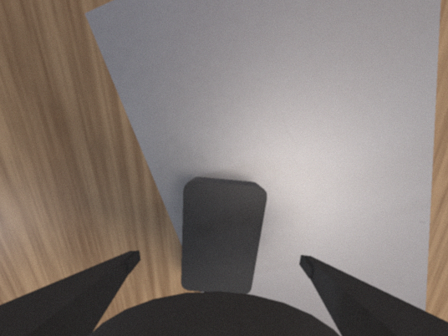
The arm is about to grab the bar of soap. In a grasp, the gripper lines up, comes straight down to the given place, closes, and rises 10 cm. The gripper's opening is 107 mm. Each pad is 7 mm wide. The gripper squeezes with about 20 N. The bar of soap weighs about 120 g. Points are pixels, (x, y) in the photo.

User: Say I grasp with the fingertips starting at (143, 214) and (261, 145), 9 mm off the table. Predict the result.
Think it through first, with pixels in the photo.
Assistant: Way in: clear.
The fingers overlap it by 18 mm from their tips.
They meet a corner or a slope.
That's too steep for friction to hold.
Answer: It slips out as the fingers close.
